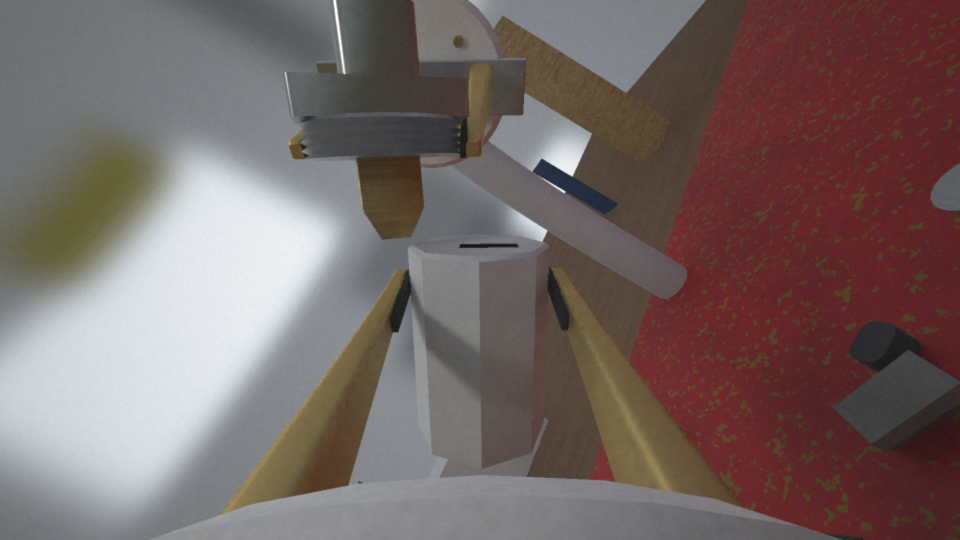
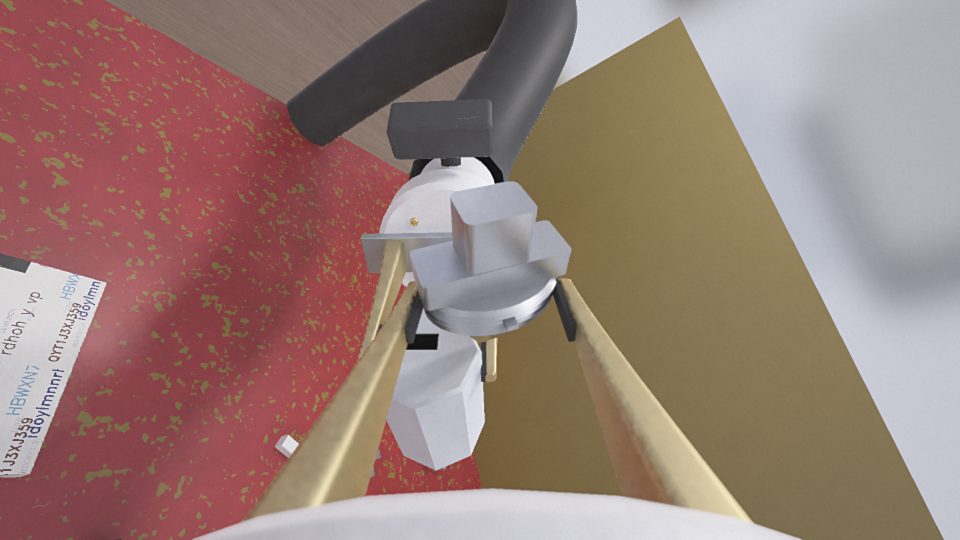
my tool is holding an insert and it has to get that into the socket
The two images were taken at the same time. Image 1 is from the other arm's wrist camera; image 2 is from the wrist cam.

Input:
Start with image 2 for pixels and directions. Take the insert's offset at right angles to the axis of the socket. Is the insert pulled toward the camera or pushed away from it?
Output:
pulled

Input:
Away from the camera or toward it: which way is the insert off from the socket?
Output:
toward

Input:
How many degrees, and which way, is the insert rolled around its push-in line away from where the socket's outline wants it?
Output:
21° counterclockwise.

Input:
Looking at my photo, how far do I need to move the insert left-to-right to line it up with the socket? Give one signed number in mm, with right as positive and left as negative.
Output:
-26.8 mm

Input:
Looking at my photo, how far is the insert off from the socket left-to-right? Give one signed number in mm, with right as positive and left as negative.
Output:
+26.8 mm

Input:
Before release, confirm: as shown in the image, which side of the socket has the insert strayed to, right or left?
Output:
Right

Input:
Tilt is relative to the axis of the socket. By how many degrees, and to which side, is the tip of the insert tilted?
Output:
2° to the left

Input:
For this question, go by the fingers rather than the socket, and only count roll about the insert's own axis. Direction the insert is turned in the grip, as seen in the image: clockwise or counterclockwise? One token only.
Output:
counterclockwise

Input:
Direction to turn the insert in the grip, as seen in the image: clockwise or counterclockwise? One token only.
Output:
clockwise
